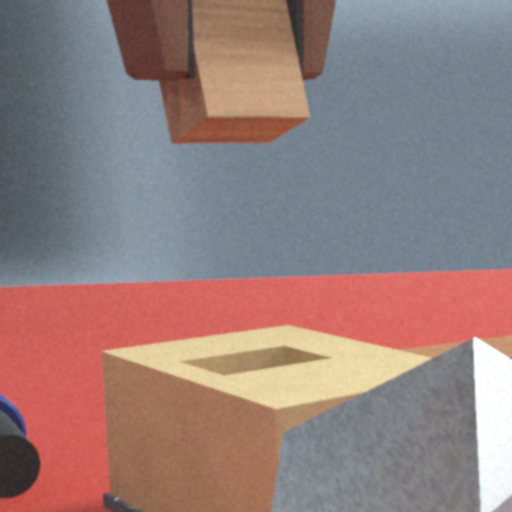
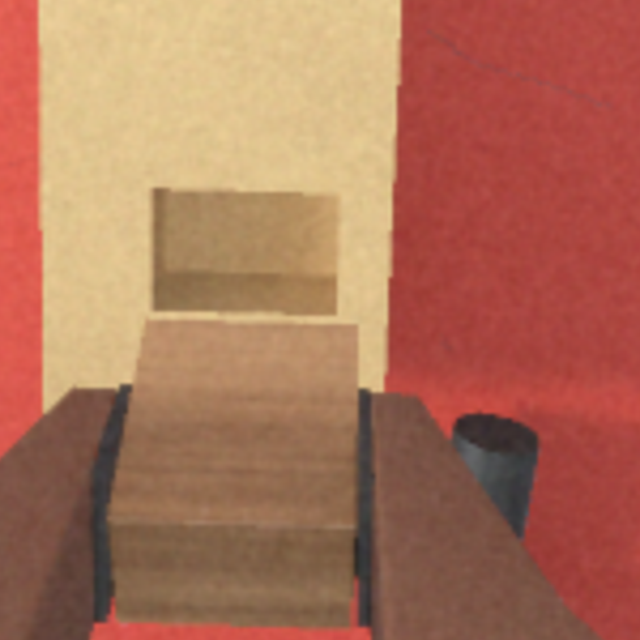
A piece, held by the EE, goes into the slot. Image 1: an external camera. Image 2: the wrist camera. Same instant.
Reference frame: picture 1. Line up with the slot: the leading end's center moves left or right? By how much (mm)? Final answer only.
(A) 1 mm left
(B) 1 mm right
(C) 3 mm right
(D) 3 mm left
B
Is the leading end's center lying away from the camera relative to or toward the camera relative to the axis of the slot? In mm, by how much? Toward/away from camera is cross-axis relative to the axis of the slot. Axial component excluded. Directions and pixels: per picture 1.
toward, 4 mm
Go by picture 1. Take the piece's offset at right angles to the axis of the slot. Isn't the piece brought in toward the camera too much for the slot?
Yes
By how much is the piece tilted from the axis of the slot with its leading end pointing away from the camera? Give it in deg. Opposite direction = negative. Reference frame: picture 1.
-16.9
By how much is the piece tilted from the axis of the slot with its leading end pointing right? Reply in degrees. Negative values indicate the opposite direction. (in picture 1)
9.6
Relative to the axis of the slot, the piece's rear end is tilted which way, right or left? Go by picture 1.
left
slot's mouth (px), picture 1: [255, 359]
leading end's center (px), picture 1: [241, 131]
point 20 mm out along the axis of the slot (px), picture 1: [252, 262]
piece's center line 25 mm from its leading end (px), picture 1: [215, 6]
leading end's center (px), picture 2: [253, 371]
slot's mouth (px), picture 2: [245, 252]
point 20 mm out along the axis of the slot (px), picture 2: [236, 306]
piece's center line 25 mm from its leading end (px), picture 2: [234, 553]
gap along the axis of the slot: 46 mm
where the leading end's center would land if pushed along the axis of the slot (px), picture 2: [271, 234]
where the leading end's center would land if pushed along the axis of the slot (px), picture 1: [248, 364]
